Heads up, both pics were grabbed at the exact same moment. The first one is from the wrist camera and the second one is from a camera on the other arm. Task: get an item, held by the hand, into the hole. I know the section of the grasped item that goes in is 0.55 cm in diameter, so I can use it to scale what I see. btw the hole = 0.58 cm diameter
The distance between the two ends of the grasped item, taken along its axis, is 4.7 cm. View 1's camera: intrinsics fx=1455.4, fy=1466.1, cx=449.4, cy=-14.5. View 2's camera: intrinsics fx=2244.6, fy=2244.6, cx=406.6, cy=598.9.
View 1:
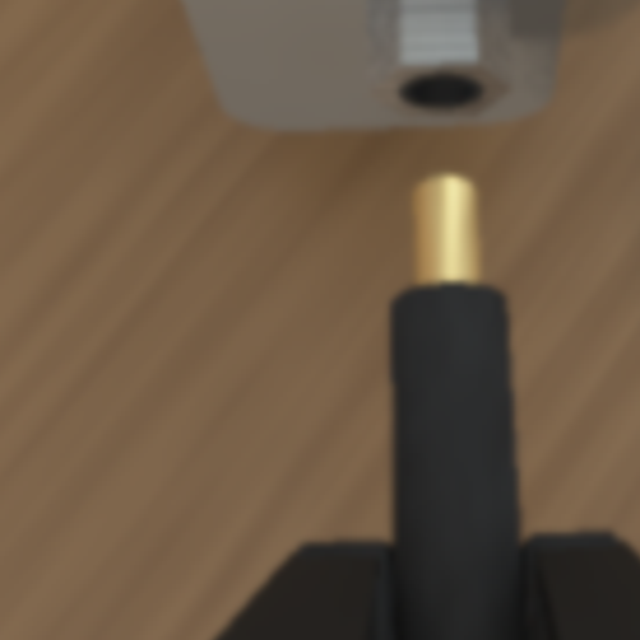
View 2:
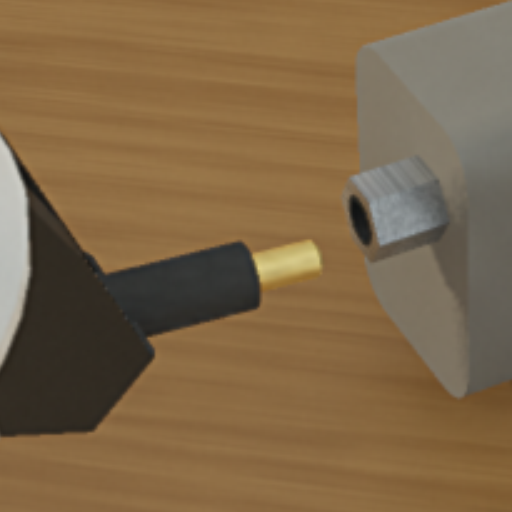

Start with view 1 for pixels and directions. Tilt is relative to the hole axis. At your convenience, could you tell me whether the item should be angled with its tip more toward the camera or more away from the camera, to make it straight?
Toward

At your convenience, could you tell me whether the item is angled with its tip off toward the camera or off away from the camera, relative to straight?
Away

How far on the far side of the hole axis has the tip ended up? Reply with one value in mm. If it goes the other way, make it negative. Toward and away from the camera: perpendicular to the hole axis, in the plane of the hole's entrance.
4.0
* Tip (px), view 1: x=444, y=183
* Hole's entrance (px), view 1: x=440, y=91
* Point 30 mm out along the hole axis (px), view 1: x=452, y=447
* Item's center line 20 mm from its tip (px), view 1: x=452, y=412
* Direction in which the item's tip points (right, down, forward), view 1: [-0.04, -0.83, 0.56]
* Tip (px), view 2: x=317, y=257
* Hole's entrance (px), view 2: x=360, y=220
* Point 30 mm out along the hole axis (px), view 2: x=165, y=284
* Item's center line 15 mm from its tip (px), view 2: x=220, y=282
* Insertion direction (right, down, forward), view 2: [0.89, -0.34, 0.29]
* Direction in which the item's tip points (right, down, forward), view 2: [0.89, -0.28, 0.36]
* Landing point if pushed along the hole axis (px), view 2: x=361, y=242
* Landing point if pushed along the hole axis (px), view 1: x=442, y=110

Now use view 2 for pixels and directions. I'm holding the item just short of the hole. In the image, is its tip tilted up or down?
Down

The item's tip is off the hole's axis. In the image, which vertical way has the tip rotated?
Down
